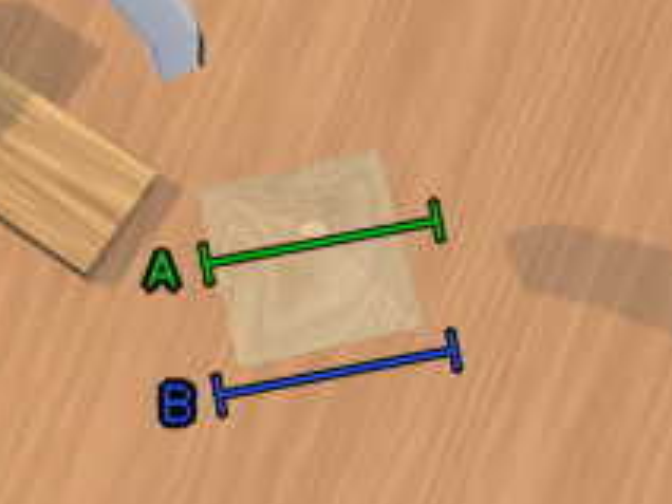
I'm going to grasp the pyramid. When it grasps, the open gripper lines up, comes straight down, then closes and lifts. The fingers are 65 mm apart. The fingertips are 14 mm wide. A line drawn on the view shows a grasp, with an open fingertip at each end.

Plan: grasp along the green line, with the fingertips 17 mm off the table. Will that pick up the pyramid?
No.
